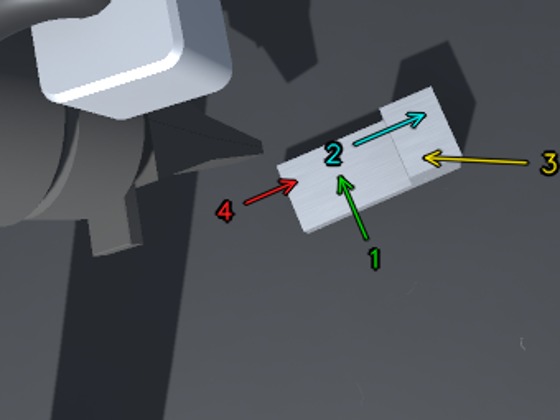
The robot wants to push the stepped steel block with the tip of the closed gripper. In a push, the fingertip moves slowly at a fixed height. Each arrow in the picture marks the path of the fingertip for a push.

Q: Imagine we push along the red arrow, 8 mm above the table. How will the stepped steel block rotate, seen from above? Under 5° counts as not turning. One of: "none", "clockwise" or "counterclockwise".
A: none
